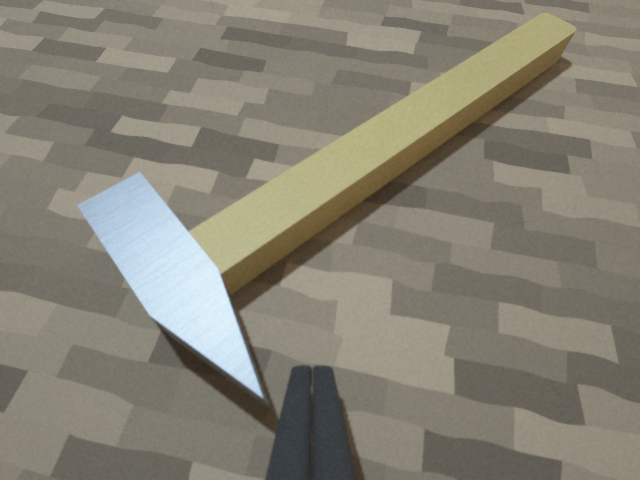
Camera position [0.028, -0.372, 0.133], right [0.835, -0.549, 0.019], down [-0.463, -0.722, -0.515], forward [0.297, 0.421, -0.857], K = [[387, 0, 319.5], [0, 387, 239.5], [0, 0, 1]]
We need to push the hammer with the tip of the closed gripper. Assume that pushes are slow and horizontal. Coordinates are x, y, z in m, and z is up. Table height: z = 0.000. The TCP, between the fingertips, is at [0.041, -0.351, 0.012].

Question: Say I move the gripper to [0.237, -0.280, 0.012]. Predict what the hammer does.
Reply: It slides along with almost no turn.
